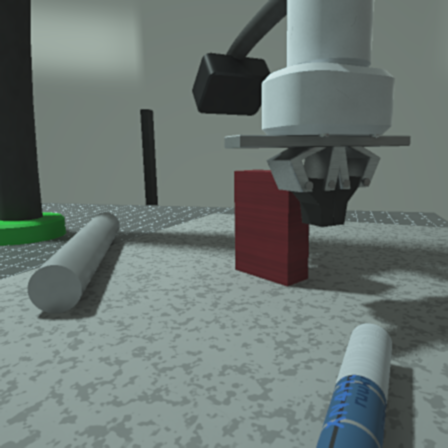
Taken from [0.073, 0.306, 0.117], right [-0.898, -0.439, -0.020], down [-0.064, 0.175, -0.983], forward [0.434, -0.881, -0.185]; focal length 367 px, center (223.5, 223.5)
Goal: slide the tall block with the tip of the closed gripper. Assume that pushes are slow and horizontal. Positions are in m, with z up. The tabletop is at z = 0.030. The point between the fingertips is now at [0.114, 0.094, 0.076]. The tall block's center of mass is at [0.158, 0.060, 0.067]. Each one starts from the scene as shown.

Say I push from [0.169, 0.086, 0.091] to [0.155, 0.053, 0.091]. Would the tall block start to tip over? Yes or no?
Yes

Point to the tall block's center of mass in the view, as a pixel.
[270, 223]

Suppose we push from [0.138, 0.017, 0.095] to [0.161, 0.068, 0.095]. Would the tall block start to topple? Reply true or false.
true
